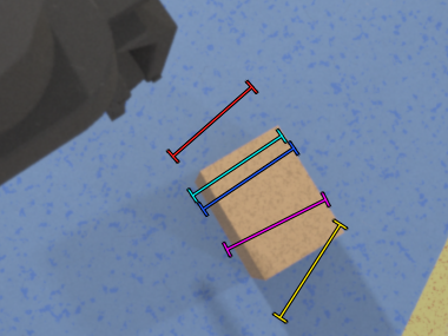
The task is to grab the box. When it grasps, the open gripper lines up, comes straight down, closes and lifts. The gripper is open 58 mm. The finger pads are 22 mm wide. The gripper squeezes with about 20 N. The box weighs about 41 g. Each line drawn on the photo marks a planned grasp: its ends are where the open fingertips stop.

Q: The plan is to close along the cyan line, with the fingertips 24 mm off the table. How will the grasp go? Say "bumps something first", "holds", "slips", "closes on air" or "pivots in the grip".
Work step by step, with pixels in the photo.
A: Open fingertips: (192, 195) and (281, 135)
Way in: clear.
The fingers overlap it by 36 mm from their tips.
Width at the pads: 45 mm
Once gripped, the pads press on it head-on.
Weight: about 41 g
Center of mass: (263, 205), 26 mm horizontally from the middle of where it's gripped
The pads can hold that.
Answer: holds
